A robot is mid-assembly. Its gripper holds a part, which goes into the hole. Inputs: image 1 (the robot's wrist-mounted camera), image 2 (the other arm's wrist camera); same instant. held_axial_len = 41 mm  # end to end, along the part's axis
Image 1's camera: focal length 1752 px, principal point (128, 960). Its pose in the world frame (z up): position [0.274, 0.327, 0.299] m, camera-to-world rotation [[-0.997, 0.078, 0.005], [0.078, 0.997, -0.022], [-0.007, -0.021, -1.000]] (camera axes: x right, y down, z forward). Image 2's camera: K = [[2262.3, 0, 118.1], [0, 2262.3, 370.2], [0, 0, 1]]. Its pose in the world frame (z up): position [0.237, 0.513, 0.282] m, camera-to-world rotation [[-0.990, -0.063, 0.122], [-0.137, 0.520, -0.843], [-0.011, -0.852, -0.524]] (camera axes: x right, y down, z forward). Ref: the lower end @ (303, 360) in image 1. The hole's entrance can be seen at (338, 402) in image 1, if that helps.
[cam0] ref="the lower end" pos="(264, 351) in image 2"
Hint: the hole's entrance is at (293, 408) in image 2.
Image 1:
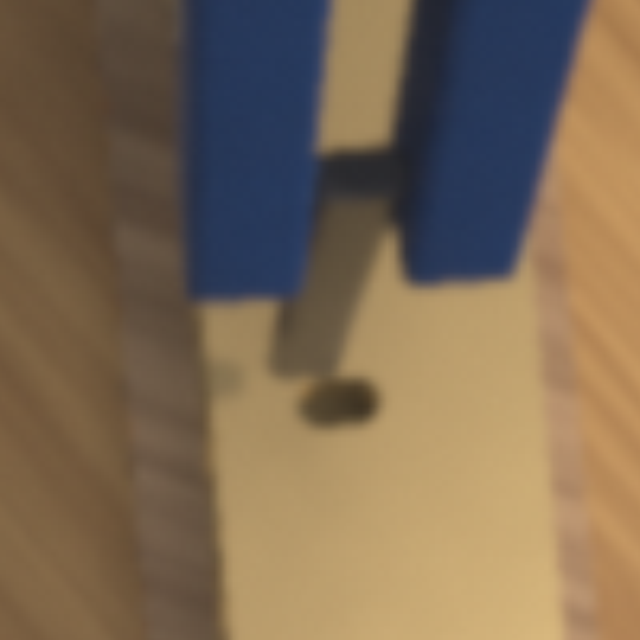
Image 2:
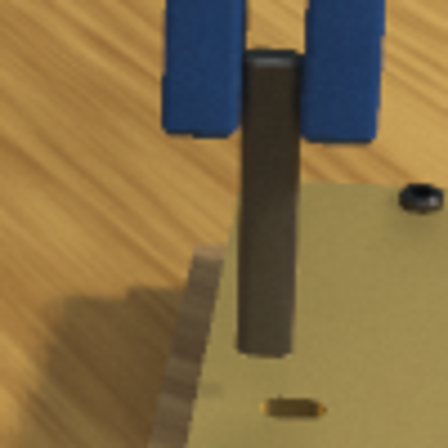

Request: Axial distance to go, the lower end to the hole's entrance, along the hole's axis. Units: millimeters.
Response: 7.0 mm
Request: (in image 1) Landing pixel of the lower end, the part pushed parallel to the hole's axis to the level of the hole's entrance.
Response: (296, 385)
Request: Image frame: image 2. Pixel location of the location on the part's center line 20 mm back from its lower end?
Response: (268, 213)
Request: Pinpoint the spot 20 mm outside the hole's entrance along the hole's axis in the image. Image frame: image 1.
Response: (364, 324)
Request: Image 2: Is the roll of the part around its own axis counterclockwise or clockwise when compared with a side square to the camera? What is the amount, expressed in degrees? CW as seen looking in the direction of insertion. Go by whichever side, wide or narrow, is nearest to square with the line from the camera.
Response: Hard to tell from this view: probably between 29° clockwise and 5° counterclockwise. A closer look or another angle would help.
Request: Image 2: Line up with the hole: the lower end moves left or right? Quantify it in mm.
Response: 3.9 mm right
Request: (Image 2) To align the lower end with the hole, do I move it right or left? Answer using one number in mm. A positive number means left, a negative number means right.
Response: -3.9
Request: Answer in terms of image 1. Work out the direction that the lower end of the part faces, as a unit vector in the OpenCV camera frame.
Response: [0.00, -0.02, 1.00]
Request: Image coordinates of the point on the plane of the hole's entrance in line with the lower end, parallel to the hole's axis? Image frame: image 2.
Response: (263, 398)
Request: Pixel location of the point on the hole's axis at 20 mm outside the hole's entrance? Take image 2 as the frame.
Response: (298, 270)
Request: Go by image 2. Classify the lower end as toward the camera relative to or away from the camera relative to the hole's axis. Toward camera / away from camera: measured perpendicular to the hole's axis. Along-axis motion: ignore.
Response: Away
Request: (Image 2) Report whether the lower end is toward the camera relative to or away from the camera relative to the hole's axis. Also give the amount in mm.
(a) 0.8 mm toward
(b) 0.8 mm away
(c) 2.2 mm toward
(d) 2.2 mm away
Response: d
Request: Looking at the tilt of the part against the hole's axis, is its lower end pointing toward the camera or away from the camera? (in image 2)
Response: Away
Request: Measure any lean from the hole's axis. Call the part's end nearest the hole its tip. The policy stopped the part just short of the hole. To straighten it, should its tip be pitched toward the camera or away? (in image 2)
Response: Its tip should be pitched toward the camera.
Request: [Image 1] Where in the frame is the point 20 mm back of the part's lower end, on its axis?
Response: (326, 282)
